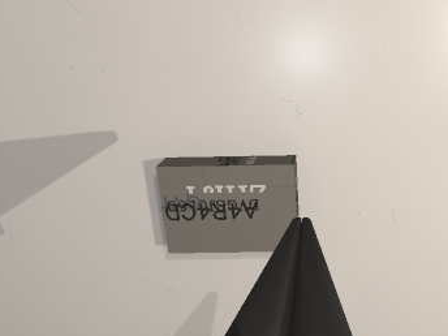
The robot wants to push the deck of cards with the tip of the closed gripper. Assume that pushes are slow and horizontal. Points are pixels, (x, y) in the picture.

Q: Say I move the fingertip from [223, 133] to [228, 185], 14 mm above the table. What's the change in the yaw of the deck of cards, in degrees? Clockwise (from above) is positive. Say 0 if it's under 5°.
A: 0
